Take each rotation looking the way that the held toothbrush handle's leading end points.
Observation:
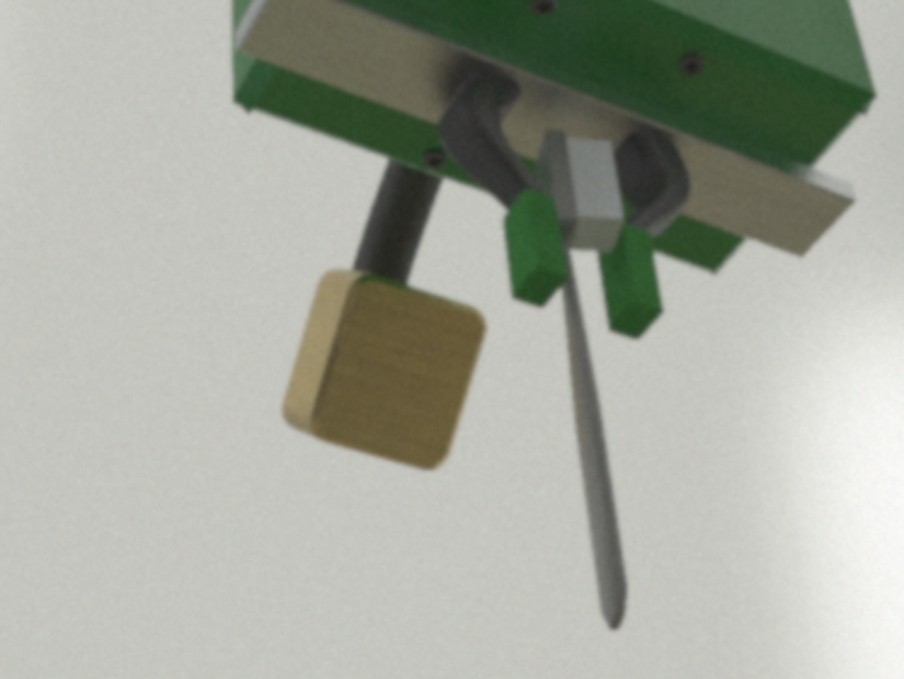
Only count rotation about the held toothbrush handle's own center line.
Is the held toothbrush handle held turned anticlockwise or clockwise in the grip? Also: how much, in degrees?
clockwise, 20°
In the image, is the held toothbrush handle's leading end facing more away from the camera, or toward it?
toward
